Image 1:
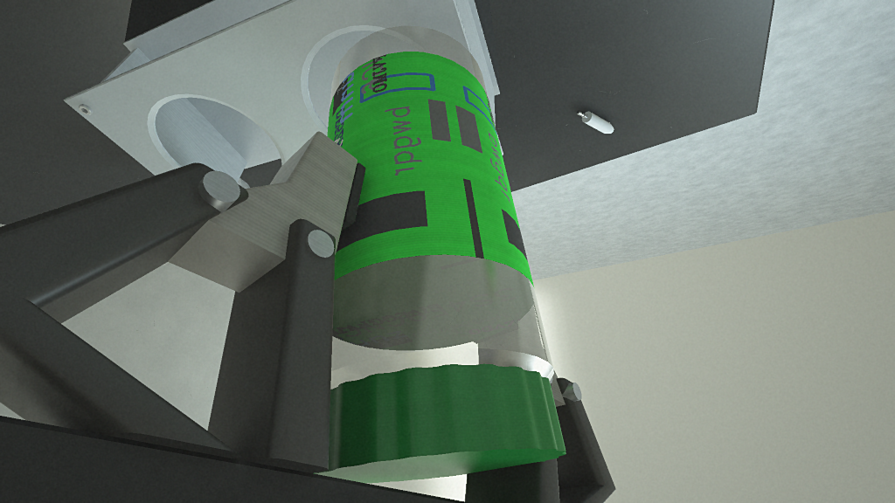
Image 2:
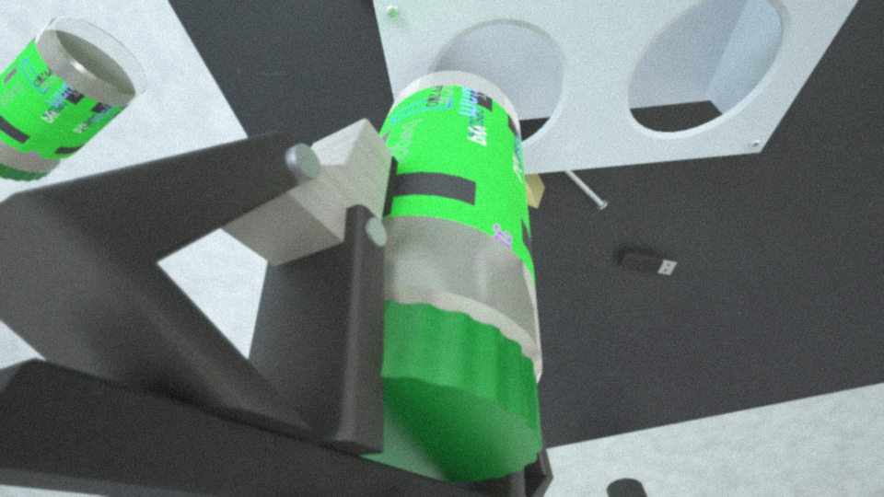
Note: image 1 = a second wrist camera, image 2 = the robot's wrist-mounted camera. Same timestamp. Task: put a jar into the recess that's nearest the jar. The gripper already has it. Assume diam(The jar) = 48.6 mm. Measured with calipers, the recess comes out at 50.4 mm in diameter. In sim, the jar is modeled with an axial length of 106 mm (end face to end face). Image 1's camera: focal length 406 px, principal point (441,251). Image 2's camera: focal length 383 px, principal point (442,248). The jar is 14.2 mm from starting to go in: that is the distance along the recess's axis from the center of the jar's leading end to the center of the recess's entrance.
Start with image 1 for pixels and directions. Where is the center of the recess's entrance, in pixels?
(376,102)

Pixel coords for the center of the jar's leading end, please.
(409,98)

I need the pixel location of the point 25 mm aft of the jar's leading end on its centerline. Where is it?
(413,152)

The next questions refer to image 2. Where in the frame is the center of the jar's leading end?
(452,137)

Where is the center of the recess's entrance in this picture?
(495,97)

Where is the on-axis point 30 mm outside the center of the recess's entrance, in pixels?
(505,145)

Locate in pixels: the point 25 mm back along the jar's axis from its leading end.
(446,174)

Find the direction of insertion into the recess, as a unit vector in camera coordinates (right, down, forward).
[-0.02, -0.77, 0.64]

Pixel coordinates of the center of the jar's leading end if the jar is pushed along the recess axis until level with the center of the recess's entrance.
(451,116)

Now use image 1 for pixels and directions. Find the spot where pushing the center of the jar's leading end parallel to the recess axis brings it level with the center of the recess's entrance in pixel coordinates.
(413,74)

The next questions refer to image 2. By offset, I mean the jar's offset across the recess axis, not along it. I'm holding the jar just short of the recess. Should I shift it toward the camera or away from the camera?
I should shift it toward the camera.

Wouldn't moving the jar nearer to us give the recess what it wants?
Yes

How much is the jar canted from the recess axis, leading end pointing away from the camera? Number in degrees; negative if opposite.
7

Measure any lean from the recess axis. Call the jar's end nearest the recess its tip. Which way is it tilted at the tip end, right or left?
right

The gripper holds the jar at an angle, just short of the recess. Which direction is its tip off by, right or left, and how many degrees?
Right, 6 degrees
